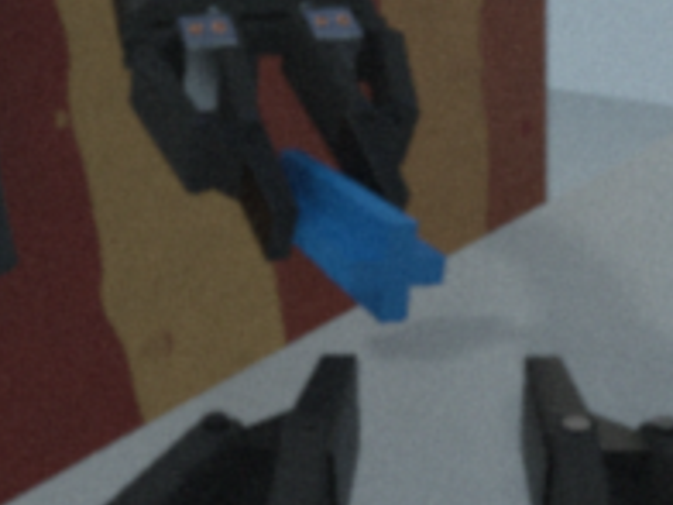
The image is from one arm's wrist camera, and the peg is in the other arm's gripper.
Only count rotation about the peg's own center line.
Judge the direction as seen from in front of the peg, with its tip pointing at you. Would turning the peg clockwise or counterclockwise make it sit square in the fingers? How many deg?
Counterclockwise, 7°
